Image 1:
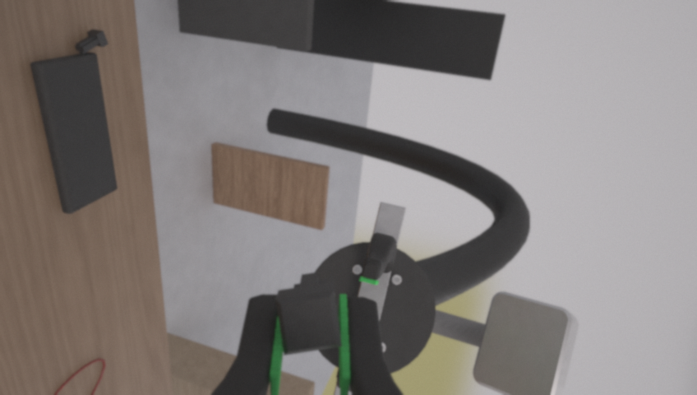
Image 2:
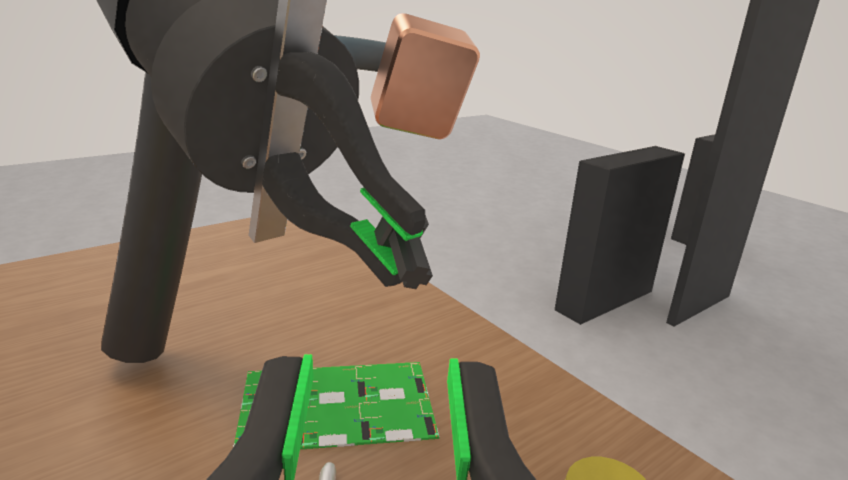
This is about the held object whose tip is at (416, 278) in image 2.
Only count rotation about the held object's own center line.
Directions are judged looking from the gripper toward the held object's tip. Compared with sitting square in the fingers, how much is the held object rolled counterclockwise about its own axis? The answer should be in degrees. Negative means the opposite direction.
11
